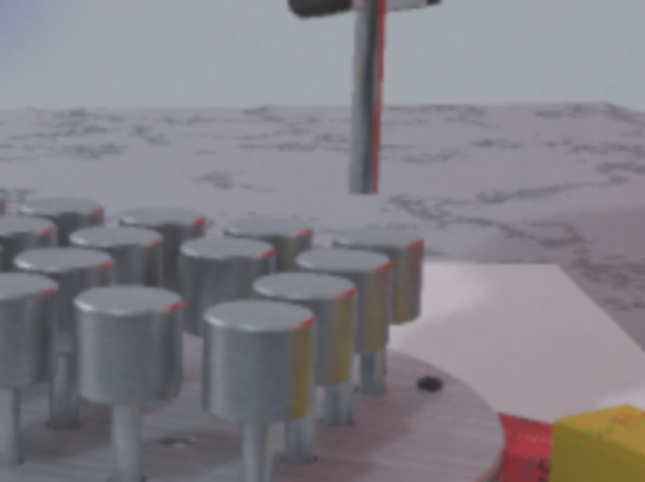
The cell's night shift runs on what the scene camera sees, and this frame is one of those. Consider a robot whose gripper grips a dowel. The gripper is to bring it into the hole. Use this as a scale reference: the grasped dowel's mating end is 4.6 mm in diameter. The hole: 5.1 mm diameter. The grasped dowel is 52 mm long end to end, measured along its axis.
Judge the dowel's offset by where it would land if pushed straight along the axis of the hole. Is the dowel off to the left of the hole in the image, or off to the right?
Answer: It's off to the right.
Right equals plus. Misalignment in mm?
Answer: 27 mm
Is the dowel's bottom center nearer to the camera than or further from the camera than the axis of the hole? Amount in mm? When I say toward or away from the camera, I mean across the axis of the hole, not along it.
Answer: further, 10 mm
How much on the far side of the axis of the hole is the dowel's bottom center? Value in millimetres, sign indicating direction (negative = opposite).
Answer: 10
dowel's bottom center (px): [363, 192]
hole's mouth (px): [178, 440]
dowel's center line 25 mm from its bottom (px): [369, 29]
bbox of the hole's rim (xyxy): [161, 435, 194, 445]
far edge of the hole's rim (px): [179, 435]
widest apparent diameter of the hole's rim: 33 px
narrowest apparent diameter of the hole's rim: 10 px
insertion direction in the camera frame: [-0.03, 0.98, 0.22]
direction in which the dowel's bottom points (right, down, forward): [-0.03, 0.98, 0.22]
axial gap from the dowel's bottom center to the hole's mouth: 38 mm
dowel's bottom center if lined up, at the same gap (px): [183, 198]
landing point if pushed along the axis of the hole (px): [353, 426]
